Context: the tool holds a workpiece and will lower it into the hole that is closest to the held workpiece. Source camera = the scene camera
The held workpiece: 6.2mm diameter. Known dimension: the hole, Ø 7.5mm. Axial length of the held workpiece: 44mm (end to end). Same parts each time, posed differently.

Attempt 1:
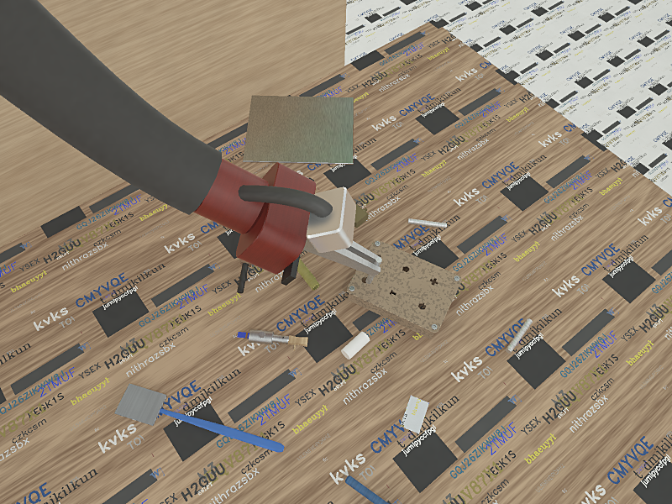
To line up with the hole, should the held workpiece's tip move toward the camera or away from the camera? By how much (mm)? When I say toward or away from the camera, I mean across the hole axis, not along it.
Away, 2 mm

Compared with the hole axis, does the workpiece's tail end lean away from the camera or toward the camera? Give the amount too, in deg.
Away, 2.6°
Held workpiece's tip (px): (368, 281)
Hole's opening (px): (365, 280)
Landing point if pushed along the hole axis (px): (368, 281)

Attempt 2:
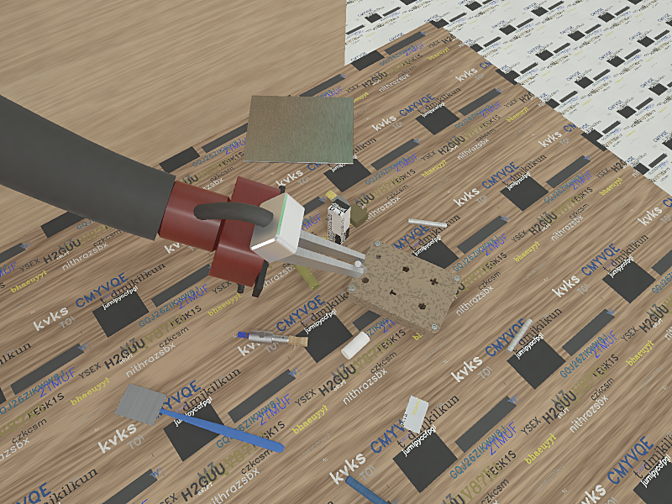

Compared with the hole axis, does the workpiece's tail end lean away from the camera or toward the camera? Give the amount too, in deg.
Toward, 22.6°
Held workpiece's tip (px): (364, 270)
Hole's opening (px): (365, 280)
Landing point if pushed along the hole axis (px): (363, 279)

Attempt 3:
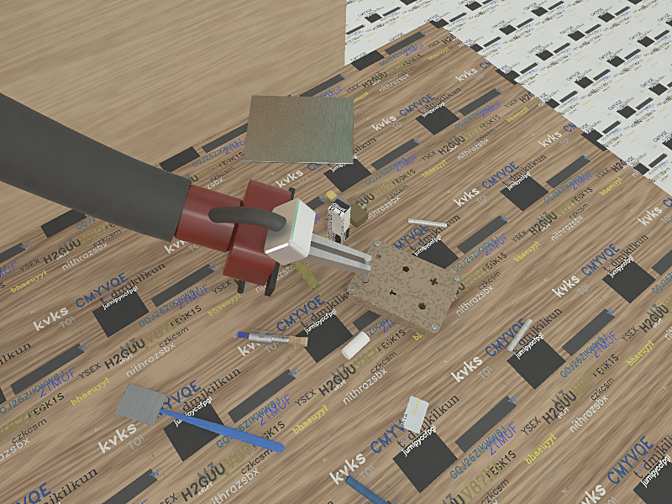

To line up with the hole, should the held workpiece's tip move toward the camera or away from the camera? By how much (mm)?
0 mm

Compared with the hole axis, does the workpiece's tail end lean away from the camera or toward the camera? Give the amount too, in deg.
0.0°
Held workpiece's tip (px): (365, 279)
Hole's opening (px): (365, 280)
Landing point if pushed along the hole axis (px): (365, 280)

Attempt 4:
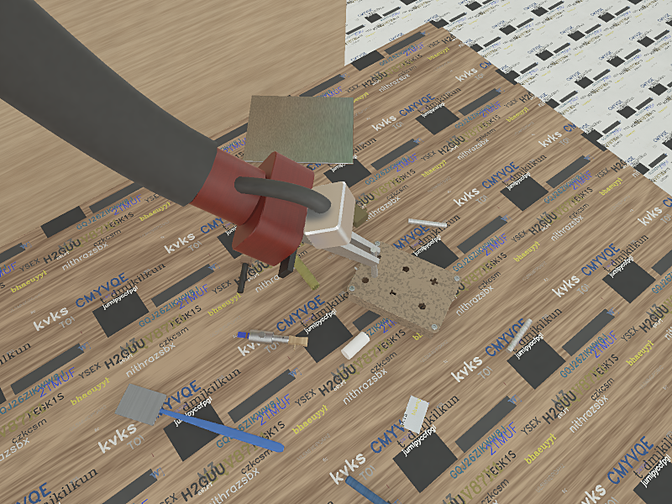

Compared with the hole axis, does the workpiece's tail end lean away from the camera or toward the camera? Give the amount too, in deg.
Away, 4.9°
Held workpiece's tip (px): (374, 275)
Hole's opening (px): (365, 280)
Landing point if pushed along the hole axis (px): (373, 280)
